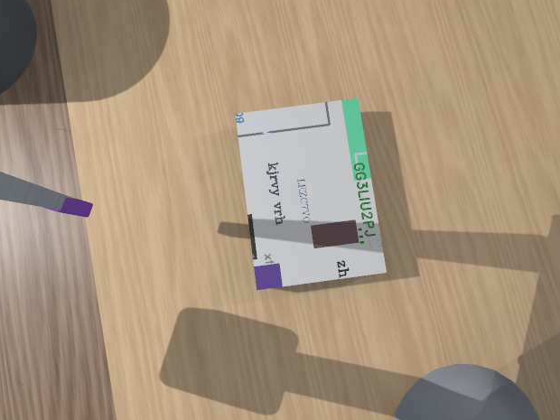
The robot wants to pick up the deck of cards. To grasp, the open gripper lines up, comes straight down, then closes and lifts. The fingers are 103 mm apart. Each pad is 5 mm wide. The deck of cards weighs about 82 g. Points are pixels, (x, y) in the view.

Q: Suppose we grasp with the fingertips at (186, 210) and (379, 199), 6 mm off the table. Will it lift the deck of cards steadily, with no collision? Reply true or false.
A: true
